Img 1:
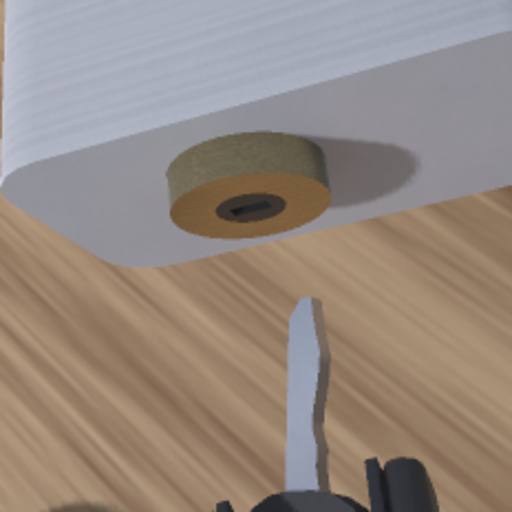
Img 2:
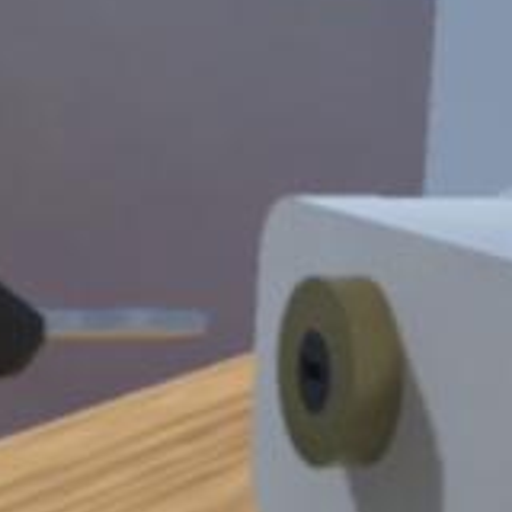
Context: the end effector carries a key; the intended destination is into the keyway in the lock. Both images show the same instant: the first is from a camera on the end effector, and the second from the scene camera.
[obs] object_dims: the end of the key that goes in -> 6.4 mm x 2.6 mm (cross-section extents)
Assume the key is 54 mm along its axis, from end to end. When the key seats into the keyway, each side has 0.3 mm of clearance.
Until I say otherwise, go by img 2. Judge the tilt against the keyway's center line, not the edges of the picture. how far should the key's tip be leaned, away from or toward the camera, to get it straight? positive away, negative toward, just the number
+9.2°
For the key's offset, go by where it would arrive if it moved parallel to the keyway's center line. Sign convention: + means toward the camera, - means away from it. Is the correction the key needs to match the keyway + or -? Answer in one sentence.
The correction is -.
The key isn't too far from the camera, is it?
No, it isn't.
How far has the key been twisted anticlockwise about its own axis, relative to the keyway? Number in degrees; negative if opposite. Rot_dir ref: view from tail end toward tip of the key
21.7
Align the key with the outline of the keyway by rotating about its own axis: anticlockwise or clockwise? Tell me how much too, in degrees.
21.7° clockwise
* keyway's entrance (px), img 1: (250, 208)
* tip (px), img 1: (311, 299)
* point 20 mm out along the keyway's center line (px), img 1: (264, 321)
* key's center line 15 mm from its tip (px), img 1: (309, 402)
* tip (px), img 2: (205, 322)
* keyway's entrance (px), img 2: (313, 372)
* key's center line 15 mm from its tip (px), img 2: (92, 322)
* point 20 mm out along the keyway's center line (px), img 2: (183, 376)
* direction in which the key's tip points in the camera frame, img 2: [0.97, -0.01, 0.25]
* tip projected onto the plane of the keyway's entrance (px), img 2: (349, 319)
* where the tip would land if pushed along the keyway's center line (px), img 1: (293, 172)
